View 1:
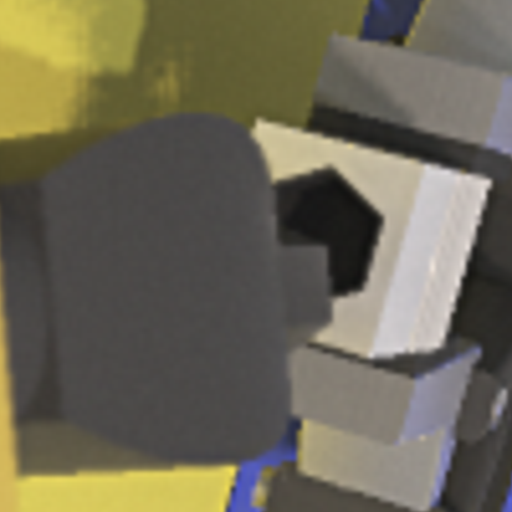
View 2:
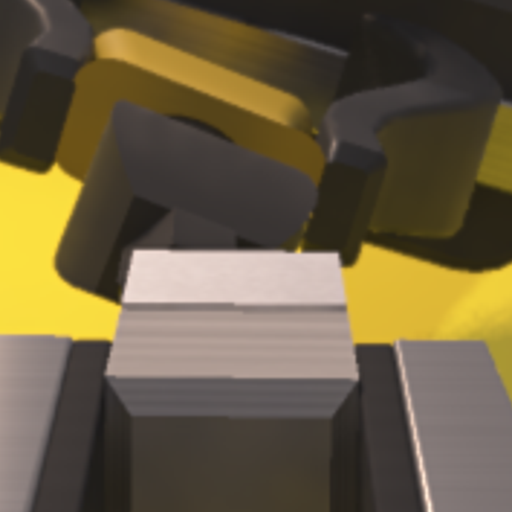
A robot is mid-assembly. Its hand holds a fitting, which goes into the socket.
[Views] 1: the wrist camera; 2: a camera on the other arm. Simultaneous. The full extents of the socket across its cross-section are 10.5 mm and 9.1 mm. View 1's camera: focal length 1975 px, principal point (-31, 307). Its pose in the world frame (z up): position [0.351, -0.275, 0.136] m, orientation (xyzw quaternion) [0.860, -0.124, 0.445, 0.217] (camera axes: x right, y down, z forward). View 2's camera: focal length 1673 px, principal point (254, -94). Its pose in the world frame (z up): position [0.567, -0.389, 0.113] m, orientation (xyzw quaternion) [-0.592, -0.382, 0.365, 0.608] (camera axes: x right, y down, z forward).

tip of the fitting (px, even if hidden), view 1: (269, 290)
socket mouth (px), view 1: (312, 237)
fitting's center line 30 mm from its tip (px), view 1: (80, 301)
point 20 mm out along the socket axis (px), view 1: (221, 230)
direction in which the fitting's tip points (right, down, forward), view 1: [0.47, -0.03, 0.88]
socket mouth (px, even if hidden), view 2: (234, 340)
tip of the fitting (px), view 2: (182, 309)
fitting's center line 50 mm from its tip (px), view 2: (188, 160)
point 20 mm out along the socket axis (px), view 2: (237, 251)
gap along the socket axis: 6 mm
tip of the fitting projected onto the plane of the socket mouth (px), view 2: (178, 341)
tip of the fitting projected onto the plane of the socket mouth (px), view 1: (296, 290)

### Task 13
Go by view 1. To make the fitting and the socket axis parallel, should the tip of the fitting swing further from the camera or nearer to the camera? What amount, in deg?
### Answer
further, 2.4°

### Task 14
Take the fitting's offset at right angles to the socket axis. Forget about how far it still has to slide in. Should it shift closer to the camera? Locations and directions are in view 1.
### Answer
Yes

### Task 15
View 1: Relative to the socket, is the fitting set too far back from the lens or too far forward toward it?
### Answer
Too far back from the lens, 1 mm.

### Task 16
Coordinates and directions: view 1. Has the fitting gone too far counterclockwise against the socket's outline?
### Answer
Yes

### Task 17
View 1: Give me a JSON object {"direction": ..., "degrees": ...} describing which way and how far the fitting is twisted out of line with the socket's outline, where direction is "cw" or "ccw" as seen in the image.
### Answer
{"direction": "ccw", "degrees": 21.5}
